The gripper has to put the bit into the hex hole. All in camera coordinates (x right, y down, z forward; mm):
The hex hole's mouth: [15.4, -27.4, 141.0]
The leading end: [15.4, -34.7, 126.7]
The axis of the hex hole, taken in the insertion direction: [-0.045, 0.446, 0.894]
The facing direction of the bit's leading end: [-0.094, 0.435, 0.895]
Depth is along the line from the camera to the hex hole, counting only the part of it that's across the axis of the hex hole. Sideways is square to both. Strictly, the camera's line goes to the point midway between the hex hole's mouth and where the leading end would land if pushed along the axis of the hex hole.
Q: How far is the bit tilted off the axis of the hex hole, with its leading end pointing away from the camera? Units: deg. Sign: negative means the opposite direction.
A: 0.0

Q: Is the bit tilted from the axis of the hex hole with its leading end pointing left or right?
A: left

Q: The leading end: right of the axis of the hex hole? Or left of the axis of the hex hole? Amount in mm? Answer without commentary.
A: left, 1 mm
